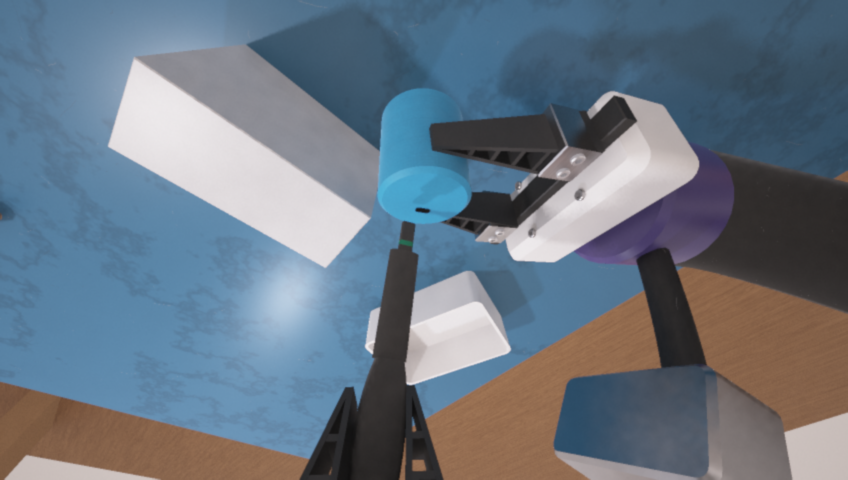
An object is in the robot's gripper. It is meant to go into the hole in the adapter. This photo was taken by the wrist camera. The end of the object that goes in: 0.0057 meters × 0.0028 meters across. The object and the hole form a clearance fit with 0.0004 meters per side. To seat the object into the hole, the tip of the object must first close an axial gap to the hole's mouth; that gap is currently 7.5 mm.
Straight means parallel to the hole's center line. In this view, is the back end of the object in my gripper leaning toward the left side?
Yes

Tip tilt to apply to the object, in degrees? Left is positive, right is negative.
+7°

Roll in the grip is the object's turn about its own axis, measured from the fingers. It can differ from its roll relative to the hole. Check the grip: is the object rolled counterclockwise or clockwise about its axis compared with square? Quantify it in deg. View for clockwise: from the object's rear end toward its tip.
Hard to tell from this view: probably between 23° clockwise and 9° counterclockwise. I'd look again from closer, or from another side.

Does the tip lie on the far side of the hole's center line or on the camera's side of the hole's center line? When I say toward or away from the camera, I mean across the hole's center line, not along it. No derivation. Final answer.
Camera's side

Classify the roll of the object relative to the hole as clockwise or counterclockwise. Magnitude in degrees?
Unclear from this view: probably between 18° clockwise and 14° counterclockwise. A closer look or another angle would help.

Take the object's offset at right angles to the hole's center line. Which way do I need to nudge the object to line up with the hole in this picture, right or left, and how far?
Right, 5.9 mm

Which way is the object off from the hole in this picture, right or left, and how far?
Left, 5.9 mm

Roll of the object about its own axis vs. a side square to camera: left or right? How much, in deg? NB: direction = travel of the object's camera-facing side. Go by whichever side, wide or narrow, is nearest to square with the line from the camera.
Unclear from this view: somewhere between 2° left and 30° right. I'd look again from closer, or from another side.

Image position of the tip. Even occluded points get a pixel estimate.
[408, 223]

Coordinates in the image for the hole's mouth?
[422, 210]

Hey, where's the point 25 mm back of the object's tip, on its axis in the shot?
[400, 280]

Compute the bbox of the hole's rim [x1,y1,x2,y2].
[415, 207, 430, 213]

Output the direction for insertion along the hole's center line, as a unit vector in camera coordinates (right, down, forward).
[-0.03, -0.88, 0.47]

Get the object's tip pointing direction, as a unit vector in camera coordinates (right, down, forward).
[0.10, -0.87, 0.48]

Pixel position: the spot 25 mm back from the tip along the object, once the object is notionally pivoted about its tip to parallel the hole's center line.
[409, 281]

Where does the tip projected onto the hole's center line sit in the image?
[423, 225]

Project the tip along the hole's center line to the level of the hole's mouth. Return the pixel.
[408, 208]
